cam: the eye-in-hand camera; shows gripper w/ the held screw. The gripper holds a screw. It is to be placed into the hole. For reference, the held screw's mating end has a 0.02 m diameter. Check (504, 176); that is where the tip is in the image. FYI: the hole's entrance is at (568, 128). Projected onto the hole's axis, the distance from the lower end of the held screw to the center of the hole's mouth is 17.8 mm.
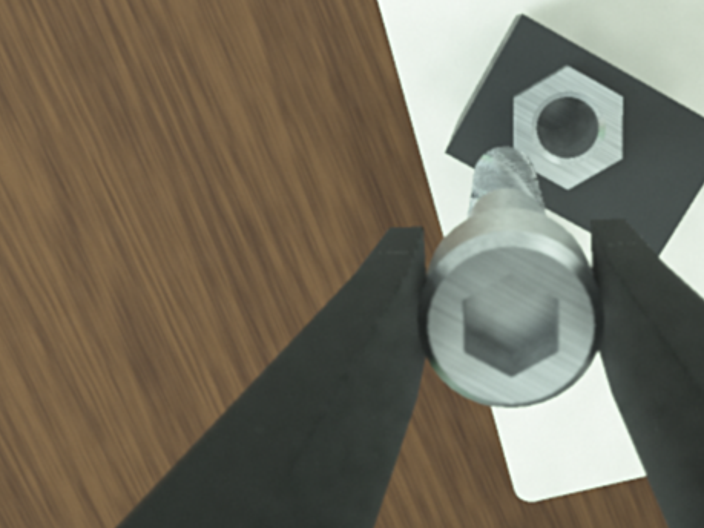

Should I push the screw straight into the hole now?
Not yet. Move the screw 21.7 mm right and 12.6 mm up in the image. Then push it straight in.
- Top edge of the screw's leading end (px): (504, 148)
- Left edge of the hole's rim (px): (536, 128)
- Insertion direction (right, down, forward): [0.01, -0.16, 0.99]
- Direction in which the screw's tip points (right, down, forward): [0.01, -0.16, 0.99]
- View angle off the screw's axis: 12°
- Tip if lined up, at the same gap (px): (573, 137)
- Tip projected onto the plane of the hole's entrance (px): (504, 165)
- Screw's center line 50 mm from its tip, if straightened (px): (506, 217)
